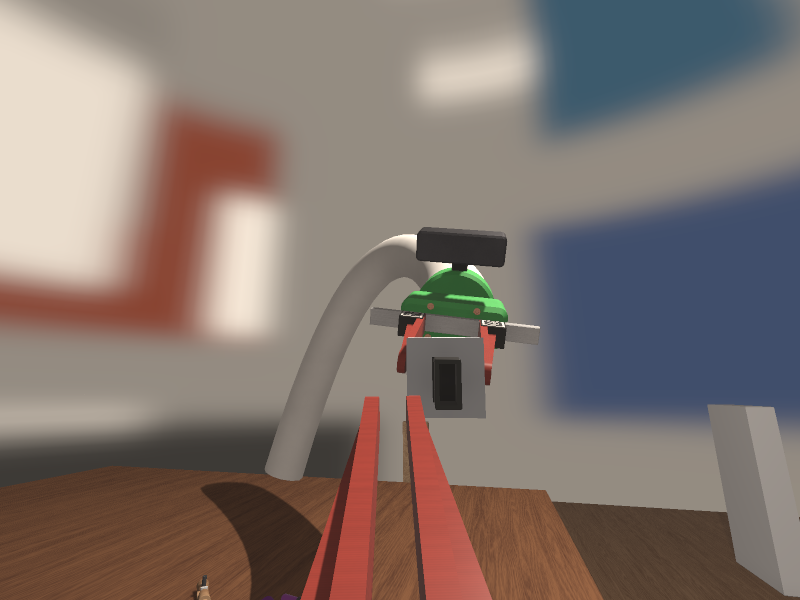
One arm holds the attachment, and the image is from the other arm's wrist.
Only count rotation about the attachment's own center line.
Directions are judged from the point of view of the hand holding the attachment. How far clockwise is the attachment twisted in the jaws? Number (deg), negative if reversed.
7
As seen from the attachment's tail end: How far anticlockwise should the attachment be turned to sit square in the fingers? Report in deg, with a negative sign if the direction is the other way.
7
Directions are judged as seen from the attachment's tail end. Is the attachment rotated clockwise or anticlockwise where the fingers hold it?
clockwise
